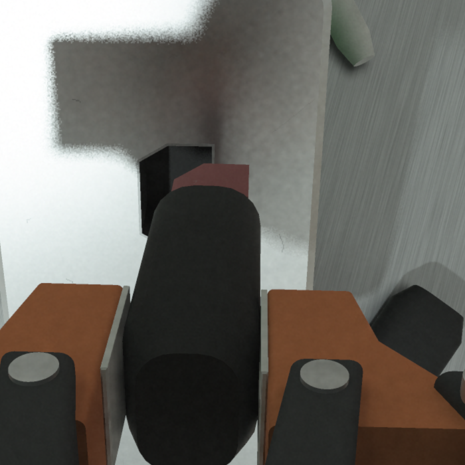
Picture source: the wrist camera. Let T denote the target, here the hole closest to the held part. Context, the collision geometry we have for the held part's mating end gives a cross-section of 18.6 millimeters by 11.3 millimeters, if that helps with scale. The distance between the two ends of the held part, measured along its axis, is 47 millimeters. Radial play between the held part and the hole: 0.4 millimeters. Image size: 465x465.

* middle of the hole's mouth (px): [176, 198]
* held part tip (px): [211, 218]
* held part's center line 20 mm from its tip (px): [203, 284]
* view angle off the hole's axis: 25.6°
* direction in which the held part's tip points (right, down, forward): [0.00, -0.45, 0.90]
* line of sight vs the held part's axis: 26.5°
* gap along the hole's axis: 13.3 mm
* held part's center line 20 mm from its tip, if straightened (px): [209, 285]
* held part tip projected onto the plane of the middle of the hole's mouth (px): [212, 182]
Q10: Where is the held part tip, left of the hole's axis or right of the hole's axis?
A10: right
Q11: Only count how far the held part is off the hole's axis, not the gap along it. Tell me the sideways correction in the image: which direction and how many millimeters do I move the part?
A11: Left, 5.9 mm
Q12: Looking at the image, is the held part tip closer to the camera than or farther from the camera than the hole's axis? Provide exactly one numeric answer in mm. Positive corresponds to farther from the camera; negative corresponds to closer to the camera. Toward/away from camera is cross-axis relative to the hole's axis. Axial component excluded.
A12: -3.4
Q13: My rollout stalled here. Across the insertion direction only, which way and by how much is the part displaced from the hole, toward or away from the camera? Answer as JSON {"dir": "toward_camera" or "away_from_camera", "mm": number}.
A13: {"dir": "toward_camera", "mm": 3.4}
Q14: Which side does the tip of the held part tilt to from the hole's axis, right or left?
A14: right
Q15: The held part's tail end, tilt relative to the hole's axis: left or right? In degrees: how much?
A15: 2.4° left
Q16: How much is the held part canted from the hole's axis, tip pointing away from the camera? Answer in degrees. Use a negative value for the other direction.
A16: 0.2
